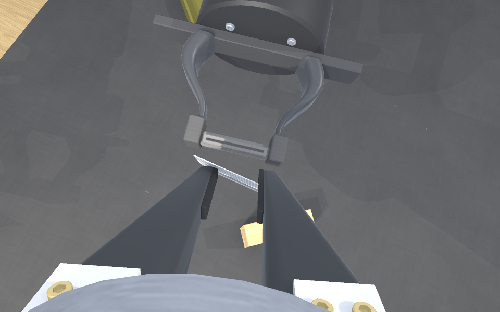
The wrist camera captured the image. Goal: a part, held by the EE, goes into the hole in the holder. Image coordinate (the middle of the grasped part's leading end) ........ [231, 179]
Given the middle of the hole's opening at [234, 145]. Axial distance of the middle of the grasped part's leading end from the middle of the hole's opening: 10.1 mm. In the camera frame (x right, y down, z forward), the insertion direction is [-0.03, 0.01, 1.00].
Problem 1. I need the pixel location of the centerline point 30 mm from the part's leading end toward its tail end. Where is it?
[227, 170]
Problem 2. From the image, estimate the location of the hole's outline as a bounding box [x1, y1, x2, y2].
[206, 137, 263, 152]
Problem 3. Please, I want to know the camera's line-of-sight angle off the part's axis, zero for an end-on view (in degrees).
8°
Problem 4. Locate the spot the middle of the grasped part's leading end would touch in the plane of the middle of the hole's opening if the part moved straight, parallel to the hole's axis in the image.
[231, 178]
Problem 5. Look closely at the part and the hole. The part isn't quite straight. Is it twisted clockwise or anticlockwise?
clockwise
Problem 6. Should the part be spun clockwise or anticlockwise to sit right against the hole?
anticlockwise
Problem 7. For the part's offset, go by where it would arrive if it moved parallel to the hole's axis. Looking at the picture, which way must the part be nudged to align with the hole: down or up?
Up
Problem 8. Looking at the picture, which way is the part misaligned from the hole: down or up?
Down
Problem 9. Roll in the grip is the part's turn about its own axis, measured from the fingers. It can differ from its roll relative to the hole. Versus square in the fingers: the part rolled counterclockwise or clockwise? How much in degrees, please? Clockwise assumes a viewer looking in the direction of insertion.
clockwise, 20°
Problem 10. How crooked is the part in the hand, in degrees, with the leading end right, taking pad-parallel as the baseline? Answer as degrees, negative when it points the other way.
0
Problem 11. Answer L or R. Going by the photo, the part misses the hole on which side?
L
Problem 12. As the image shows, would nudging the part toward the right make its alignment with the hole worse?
No
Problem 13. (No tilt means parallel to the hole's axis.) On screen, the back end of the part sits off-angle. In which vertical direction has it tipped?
Up
